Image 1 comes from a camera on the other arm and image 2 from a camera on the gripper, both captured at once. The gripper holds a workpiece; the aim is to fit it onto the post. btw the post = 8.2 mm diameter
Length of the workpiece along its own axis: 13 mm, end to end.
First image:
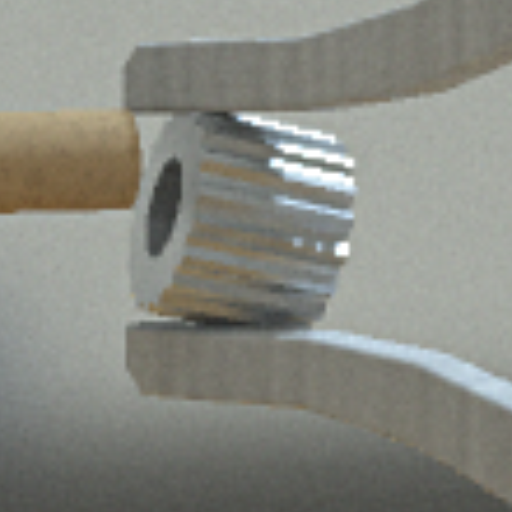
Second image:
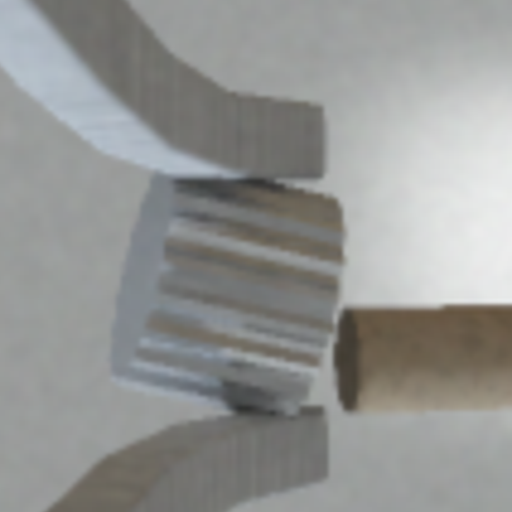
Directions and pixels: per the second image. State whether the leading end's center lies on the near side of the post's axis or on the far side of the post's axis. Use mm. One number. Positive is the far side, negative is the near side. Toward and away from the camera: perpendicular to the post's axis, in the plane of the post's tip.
0
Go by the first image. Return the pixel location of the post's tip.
[127, 159]
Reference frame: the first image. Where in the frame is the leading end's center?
[163, 207]
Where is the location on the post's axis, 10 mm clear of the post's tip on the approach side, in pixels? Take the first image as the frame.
[242, 157]
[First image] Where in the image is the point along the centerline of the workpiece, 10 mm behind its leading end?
[275, 231]
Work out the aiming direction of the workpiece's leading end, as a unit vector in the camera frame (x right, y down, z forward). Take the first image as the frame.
[-0.94, -0.22, -0.25]
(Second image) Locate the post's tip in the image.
[347, 360]
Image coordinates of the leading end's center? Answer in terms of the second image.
[307, 309]
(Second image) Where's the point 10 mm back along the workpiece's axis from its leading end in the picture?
[182, 280]
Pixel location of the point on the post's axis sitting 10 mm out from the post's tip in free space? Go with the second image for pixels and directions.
[218, 363]
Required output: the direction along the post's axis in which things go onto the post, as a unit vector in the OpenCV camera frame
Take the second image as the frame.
[0.94, -0.01, 0.35]
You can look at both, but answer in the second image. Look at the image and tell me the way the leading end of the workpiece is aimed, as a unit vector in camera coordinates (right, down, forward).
[0.91, 0.23, 0.34]
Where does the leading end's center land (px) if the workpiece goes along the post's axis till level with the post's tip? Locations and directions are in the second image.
[346, 308]
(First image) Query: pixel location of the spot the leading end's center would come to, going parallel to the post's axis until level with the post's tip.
[128, 208]
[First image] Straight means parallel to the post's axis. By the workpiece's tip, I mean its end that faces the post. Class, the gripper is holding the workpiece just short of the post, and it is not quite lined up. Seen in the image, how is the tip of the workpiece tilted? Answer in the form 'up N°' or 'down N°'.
up 13°
